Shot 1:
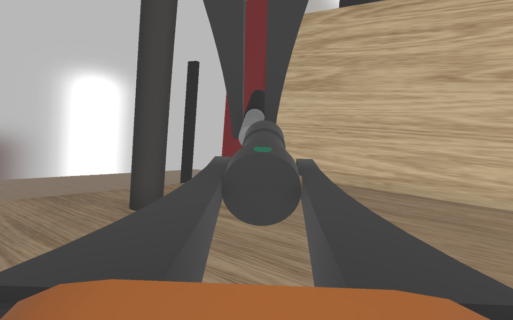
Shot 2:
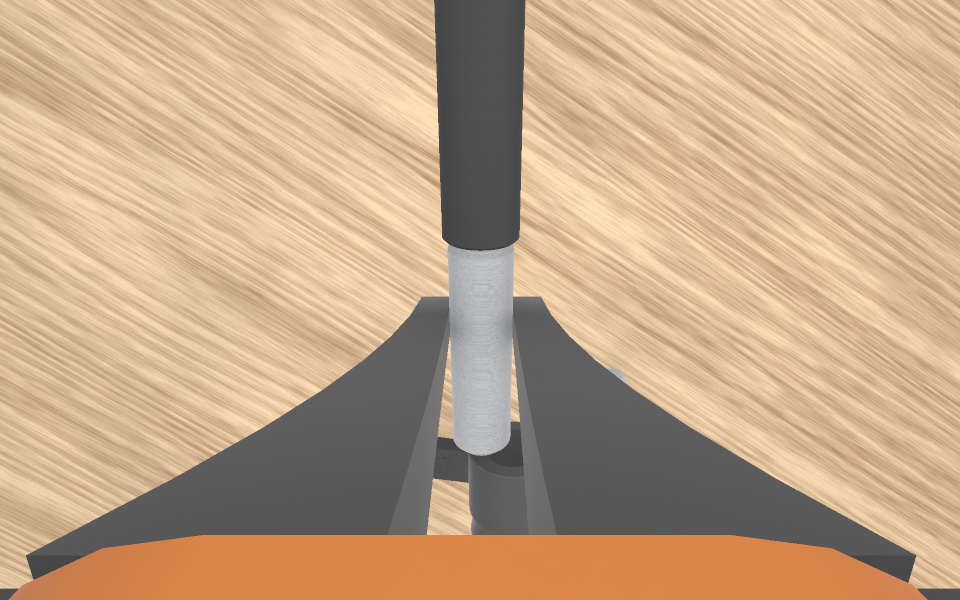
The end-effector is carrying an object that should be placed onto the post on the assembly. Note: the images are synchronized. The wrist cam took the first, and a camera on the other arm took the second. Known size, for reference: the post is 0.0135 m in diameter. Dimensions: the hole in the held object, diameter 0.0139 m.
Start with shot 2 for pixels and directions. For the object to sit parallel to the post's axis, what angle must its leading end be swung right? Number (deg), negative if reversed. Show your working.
Leading end at (512, 447)
20 mm back along its center line: (510, 511)
If it were straight, that would be at (510, 510)
The difference has a component of 0.0 px left
At about 3.96 px/mm, that's 0.0 / 3.96 = 0.0 mm
Its rear end leans asin(0.0 / 20) = 0° that way
Answer: 0
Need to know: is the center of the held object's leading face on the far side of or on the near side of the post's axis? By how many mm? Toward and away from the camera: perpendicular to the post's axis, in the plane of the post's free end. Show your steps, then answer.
Shot 2: leading end at (512, 447), post at (481, 442)
Shot 1: leading end at (264, 139), post at (250, 138)
Let g be the gap along the axis, d the offset away from shot 2's camera, and s the offset to the right in shot 2
s ≈ 7.3 mm
In shot 2 it looks 1.2 mm out along the axis: 0.78 g - 0.63 d + 0.02 s = 1.2
In shot 1 it looks -1.1 mm out along the axis: 0.29 g + 0.94 d - 0.19 s = -1.1
Solving: g = 1.3 mm, d = -0.1 mm
Answer: near side, 0.1 mm
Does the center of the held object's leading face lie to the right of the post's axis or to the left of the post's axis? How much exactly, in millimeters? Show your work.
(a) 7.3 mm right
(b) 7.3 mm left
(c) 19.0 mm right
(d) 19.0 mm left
Leading end at (512, 447), post at (481, 442)
Gap along the axis ≈ 1.3 mm
Pushed straight on, it lands at (512, 443)
Its miss has a component of 30.6 px right
Scale that way ≈ 4.21 px/mm
Offset = 30.6 / 4.21 = 7.3 mm
Answer: a
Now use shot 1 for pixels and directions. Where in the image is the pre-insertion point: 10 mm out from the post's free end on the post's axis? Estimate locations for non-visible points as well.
(249, 144)
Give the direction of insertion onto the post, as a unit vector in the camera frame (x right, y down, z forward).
[0.03, -0.34, 0.94]
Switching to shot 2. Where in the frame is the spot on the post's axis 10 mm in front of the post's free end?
(481, 475)
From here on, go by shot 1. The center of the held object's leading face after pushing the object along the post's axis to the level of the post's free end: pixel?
(264, 138)
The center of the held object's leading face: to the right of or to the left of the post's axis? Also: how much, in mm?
right, 7.2 mm
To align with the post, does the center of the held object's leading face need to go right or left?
left
